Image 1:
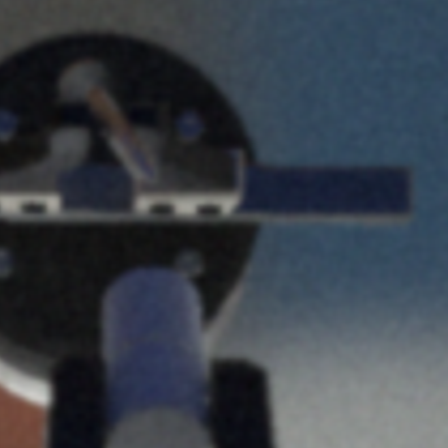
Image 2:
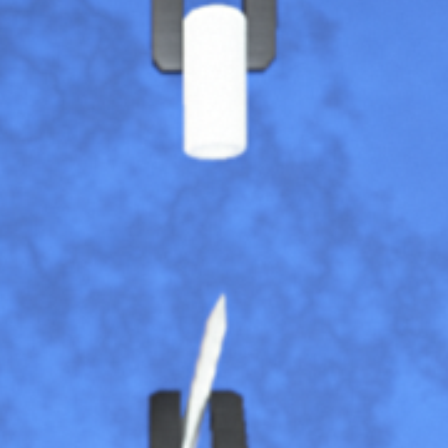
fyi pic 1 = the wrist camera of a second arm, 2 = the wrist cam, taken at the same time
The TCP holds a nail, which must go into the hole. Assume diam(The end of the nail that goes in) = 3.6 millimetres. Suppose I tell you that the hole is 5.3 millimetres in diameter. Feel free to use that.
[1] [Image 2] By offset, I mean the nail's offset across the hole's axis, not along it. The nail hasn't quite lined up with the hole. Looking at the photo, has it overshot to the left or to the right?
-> It has overshot to the right.
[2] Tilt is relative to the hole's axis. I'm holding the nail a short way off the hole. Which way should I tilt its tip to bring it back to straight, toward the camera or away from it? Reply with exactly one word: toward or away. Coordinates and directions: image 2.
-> toward
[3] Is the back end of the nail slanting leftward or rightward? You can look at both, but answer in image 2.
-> It slants leftward.
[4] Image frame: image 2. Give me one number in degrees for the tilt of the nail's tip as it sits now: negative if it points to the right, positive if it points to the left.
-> -14°
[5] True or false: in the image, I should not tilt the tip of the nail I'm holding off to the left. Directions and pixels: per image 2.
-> False
